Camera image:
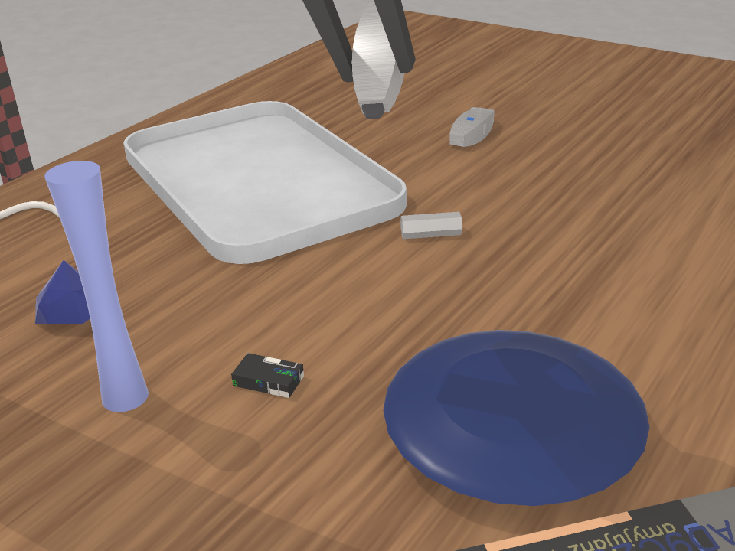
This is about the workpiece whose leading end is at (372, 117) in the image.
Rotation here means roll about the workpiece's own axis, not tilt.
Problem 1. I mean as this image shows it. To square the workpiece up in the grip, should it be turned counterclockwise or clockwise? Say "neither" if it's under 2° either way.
Counterclockwise
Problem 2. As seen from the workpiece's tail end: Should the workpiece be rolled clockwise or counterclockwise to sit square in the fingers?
Clockwise
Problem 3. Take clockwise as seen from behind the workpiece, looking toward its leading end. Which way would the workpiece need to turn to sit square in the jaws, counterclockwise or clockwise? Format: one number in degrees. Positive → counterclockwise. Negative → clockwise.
-9
